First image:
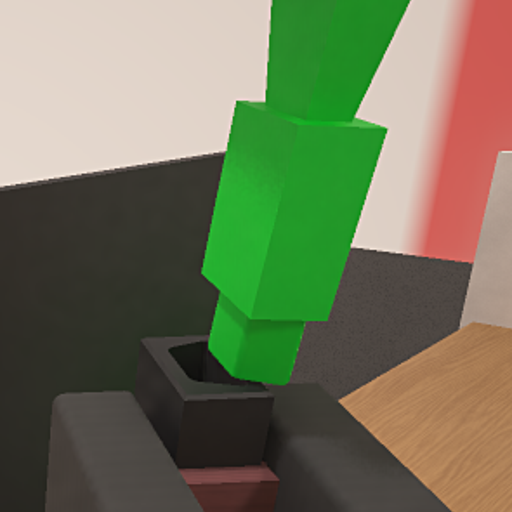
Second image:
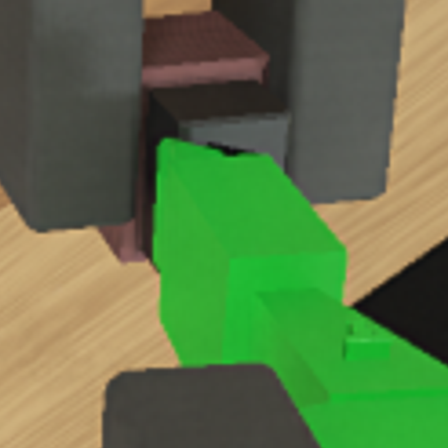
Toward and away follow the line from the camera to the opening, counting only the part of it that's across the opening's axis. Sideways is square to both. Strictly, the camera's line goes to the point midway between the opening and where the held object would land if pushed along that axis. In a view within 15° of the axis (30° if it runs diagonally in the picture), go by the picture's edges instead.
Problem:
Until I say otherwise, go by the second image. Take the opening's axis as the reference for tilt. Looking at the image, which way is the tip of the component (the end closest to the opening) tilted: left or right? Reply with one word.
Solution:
right

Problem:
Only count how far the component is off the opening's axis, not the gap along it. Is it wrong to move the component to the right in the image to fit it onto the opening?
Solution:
No

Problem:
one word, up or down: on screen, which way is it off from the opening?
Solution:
up

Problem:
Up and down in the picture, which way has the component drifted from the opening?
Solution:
Up

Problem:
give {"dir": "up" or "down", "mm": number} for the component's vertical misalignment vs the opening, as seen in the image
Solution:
{"dir": "up", "mm": 0.9}
